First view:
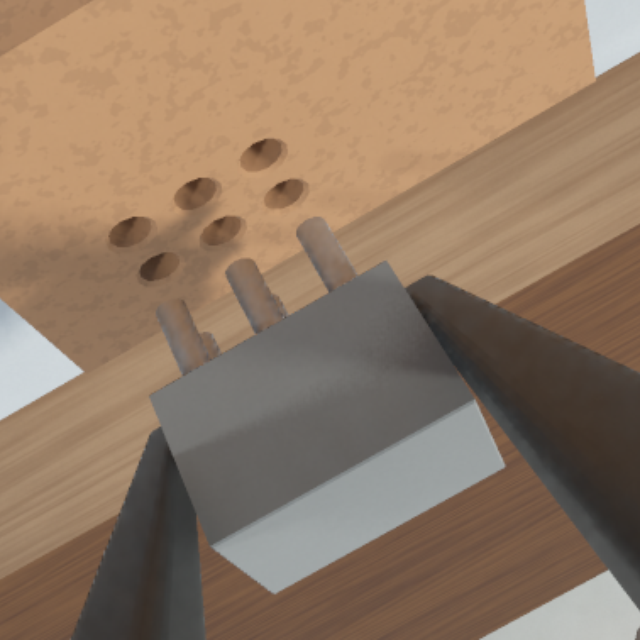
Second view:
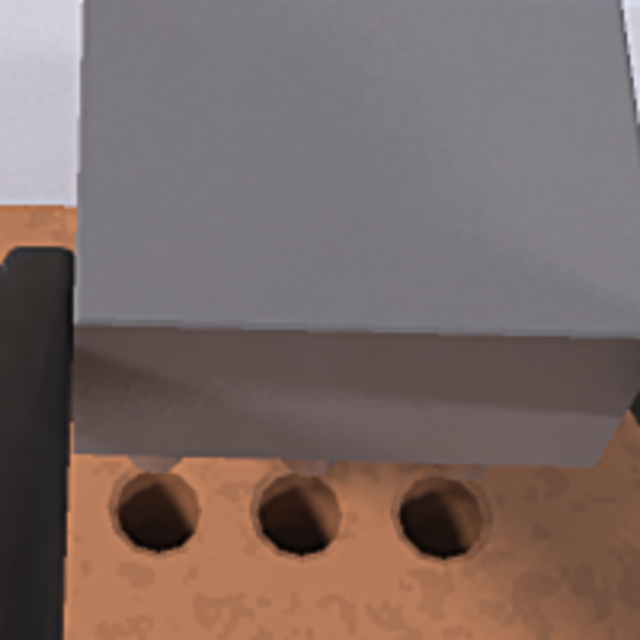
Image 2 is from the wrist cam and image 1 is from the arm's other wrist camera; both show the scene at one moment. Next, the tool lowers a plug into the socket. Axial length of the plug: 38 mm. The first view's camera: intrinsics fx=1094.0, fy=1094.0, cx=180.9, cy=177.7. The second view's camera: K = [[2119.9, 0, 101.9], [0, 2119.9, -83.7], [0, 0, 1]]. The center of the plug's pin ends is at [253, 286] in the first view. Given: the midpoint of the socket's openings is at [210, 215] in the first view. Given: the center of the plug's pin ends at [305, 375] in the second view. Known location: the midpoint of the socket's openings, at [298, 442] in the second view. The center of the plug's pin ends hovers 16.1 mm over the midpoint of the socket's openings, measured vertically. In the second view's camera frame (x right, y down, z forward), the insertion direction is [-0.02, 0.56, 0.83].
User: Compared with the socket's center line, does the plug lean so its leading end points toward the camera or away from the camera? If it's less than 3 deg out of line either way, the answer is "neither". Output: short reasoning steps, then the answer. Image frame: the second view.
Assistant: If it were straight, the plug would be seen about 23° from end-on
It's seen about 23° from end-on
Its back end leans 23 - 23 = 0°
=> neither

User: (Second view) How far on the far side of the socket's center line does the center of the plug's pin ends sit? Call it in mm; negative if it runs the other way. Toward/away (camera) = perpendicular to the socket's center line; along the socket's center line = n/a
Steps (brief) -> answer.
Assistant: The second view: leading end at [305, 375], socket at [298, 442]
The first view: leading end at [253, 286], socket at [210, 215]
Let g be the gap along the axis, d the offset away from the second view's camera, and s the offset to the right in the second view
s ≈ -0.8 mm
In the second view it looks 5.2 mm out along the axis: 0.36 g + 0.93 d + 0.01 s = 5.2
In the first view it looks 12.5 mm out along the axis: 0.8 g + 0.59 d - 0.11 s = 12.5
Solving: g = 15.9 mm, d = -0.6 mm
=> -0.6

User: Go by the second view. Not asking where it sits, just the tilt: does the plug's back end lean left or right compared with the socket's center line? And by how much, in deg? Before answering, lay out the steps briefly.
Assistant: Leading end at [305, 375]
30 mm back along its center line: [348, 205]
If it were straight, that would be at [348, 206]
The difference has a component of 0.2 px left
At about 14.8 px/mm, that's 0.2 / 14.8 = 0.0 mm
Its back end leans asin(0.0 / 30) = 0° that way
=> 0 deg
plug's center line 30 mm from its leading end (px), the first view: [340, 453]
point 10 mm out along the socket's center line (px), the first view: [233, 261]
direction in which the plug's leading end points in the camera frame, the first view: [-0.35, -0.69, 0.64]
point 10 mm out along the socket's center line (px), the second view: [309, 399]
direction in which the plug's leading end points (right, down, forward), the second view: [-0.02, 0.56, 0.83]
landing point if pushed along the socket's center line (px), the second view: [287, 447]
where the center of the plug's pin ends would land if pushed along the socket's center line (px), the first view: [214, 211]
